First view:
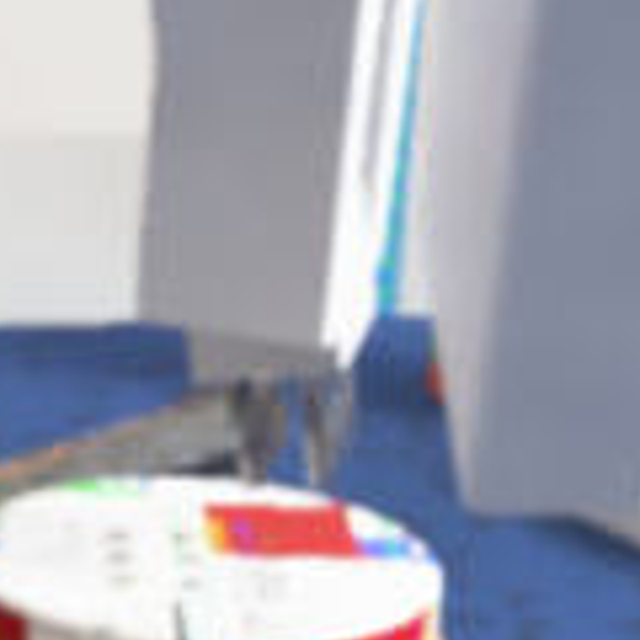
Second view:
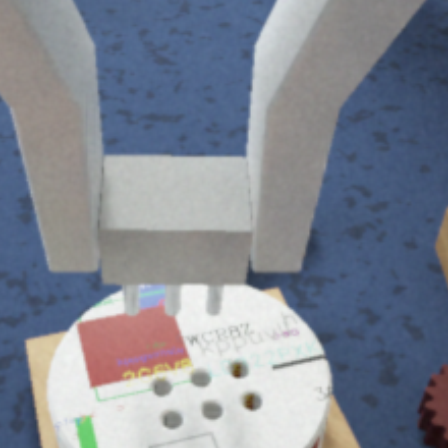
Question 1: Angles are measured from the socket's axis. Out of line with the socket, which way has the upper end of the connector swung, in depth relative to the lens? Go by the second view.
Toward the lens
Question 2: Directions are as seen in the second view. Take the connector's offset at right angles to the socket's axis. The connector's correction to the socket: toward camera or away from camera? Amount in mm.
Toward camera, 16.3 mm.
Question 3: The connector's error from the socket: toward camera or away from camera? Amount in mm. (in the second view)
Away from camera, 16.3 mm.
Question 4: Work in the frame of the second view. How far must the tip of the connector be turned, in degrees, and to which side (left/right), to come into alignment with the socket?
3 degrees, right
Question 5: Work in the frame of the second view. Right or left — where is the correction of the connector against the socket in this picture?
Right
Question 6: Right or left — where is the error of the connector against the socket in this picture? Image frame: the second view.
Left
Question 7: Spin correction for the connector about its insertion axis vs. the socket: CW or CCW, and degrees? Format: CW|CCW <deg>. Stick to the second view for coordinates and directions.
CCW 15
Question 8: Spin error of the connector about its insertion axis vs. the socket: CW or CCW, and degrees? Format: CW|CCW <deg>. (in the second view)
CW 15
